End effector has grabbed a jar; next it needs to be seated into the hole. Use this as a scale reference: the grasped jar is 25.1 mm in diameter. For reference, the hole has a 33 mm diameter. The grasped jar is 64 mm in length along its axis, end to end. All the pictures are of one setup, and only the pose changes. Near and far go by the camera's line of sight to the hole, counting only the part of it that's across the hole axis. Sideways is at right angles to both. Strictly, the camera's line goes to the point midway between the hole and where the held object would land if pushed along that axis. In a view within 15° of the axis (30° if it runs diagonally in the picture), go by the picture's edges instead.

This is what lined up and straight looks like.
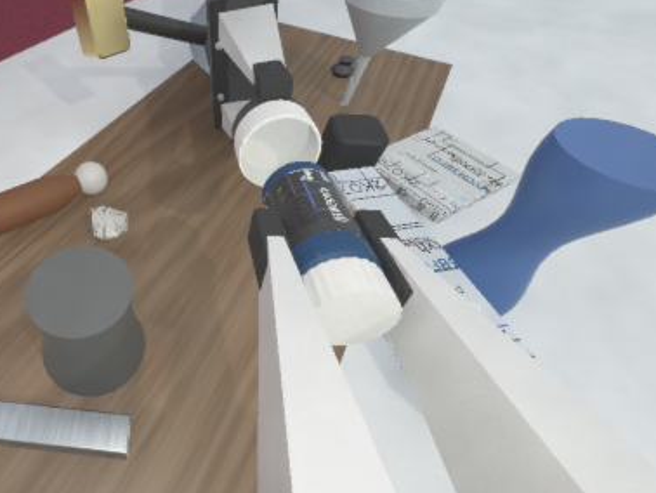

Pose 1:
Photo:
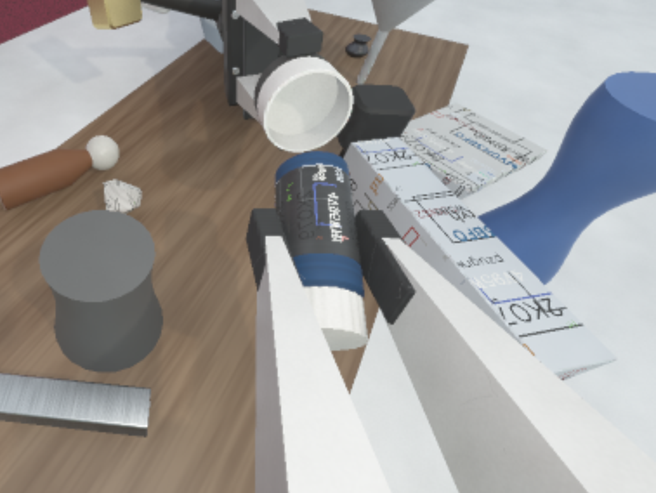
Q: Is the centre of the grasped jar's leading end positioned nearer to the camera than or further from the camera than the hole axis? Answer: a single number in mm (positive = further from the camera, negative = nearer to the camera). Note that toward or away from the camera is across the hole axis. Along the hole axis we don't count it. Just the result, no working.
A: +3.8
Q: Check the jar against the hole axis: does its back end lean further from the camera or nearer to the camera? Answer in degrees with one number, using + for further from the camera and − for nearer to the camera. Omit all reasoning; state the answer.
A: +11.4
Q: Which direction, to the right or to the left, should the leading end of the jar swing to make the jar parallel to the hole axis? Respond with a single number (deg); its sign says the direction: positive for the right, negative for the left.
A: -17.2

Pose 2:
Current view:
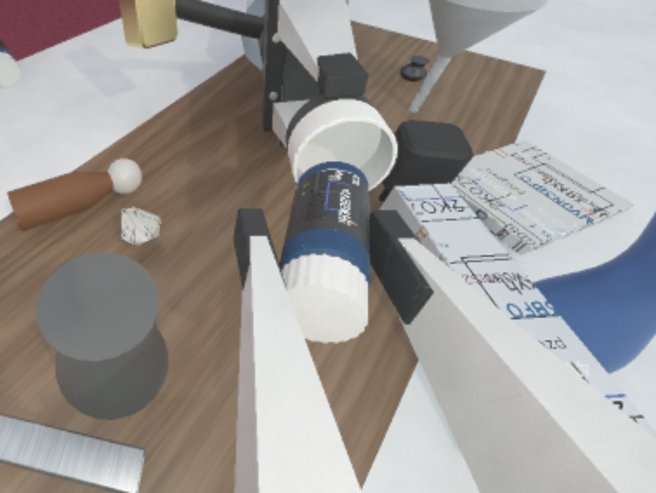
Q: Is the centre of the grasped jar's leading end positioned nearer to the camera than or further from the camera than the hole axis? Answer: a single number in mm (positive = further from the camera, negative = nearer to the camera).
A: +6.0
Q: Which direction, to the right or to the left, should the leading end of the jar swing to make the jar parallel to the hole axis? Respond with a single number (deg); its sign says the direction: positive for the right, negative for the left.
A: -12.0

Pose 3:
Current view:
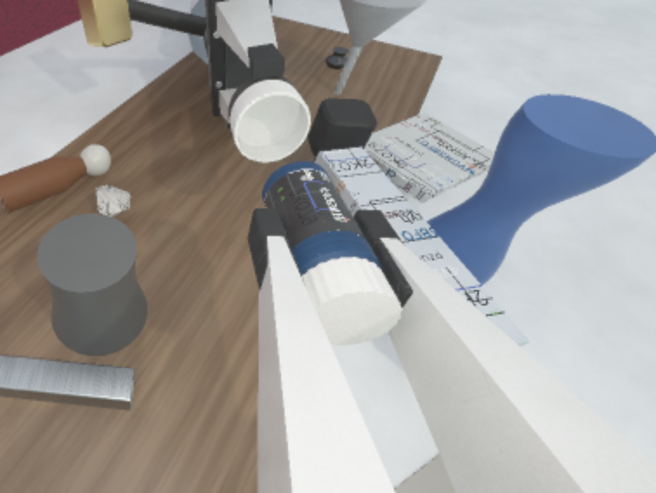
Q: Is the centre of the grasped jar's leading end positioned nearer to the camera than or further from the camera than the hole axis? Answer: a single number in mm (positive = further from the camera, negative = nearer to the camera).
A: +1.8
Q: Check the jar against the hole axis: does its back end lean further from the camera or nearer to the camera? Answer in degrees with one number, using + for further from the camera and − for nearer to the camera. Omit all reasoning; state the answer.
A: -0.1
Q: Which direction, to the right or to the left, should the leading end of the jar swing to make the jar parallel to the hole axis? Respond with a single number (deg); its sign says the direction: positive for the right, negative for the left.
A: -0.1

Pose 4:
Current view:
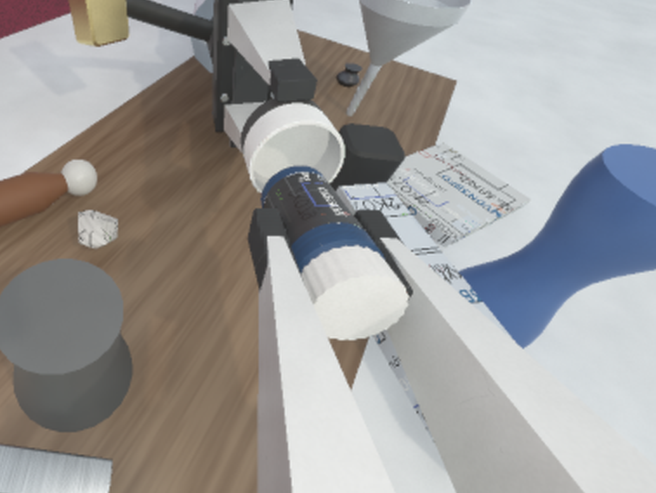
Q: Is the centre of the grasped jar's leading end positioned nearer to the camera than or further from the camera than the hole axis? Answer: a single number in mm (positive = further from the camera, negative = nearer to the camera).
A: +7.5
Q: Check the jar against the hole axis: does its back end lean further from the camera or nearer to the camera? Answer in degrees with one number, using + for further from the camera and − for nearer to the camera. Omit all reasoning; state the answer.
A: -5.2
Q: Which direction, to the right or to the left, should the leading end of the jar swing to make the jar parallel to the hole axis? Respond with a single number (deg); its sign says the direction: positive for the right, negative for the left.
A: +3.4

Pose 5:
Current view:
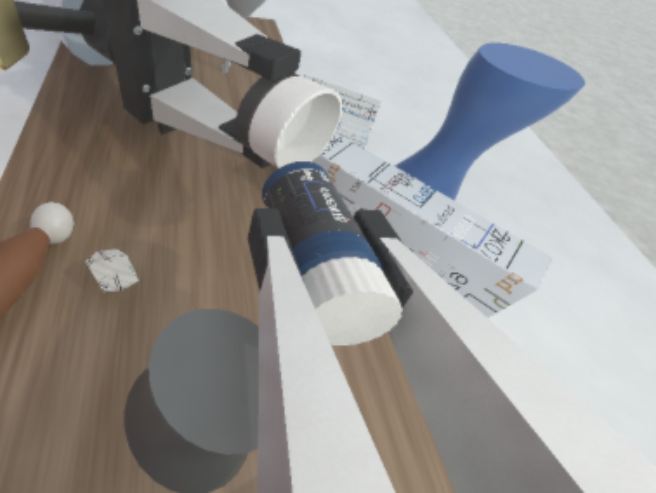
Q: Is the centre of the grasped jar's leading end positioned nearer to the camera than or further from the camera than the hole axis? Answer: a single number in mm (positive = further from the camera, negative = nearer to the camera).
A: -9.3
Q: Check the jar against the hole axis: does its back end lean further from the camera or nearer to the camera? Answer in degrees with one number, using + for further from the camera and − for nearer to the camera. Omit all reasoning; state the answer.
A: -28.4
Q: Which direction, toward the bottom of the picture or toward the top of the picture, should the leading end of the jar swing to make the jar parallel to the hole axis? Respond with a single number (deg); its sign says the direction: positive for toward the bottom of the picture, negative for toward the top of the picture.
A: +15.5

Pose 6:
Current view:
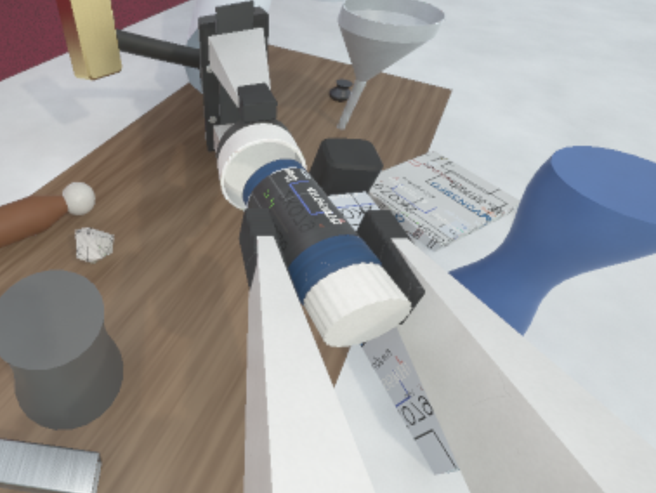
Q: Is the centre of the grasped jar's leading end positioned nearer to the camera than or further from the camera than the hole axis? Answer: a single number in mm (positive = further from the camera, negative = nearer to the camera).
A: -5.3
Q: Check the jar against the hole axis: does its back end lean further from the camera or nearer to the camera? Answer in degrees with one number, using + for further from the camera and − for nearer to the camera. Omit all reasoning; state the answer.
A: +13.1
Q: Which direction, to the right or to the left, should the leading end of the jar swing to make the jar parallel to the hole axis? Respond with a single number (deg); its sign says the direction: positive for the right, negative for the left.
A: +9.6

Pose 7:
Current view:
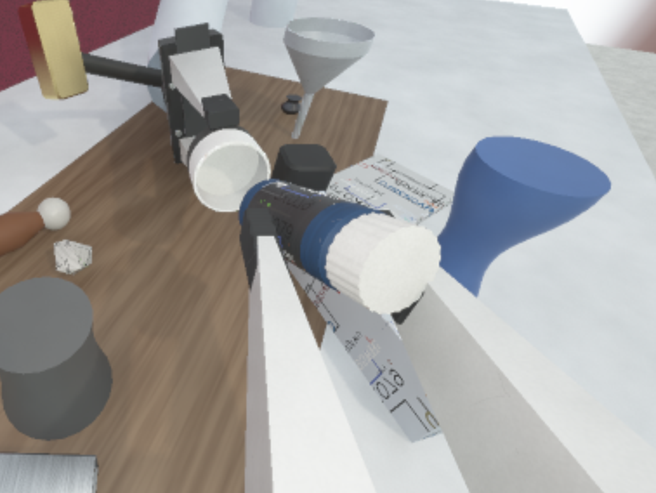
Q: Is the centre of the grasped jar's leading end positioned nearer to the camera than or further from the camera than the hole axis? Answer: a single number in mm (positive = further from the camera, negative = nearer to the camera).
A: +4.5
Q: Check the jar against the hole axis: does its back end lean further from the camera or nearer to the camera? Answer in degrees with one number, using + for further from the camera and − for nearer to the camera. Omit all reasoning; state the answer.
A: -7.2
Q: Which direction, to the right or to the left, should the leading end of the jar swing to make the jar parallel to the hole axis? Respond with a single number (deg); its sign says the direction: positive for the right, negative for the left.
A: +18.3
